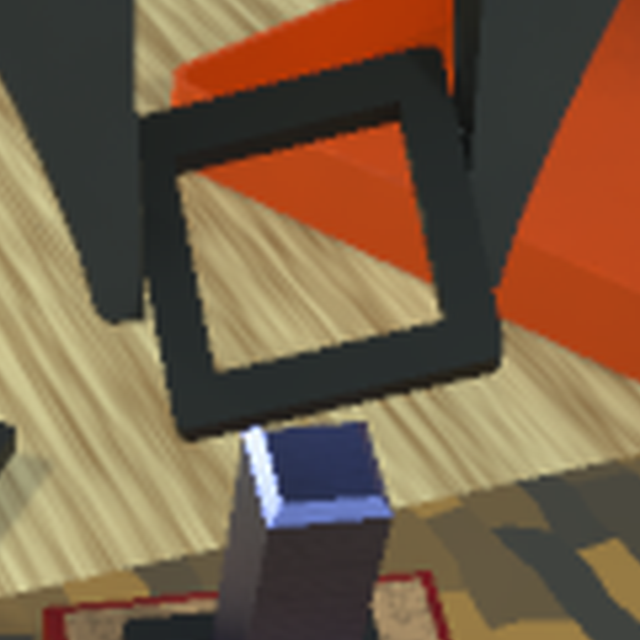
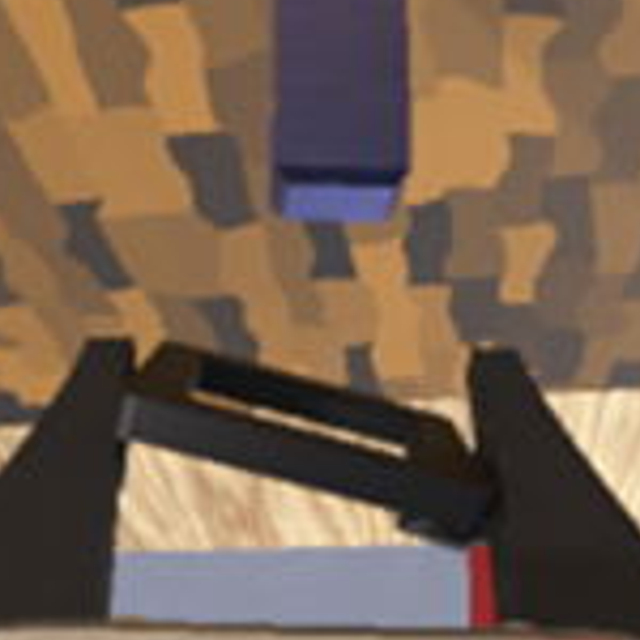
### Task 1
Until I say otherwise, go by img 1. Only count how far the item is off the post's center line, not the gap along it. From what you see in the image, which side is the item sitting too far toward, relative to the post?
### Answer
The left
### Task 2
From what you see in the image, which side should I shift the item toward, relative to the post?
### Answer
The right
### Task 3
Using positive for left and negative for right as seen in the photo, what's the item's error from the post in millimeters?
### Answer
+6.6 mm
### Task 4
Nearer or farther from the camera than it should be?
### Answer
farther
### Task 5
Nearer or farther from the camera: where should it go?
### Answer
nearer
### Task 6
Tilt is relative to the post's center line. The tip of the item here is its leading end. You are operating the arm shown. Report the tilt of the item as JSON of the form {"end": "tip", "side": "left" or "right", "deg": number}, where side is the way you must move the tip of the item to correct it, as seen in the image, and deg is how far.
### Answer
{"end": "tip", "side": "left", "deg": 6}
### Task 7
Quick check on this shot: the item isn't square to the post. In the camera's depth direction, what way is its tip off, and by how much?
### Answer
Away from the camera, 25°
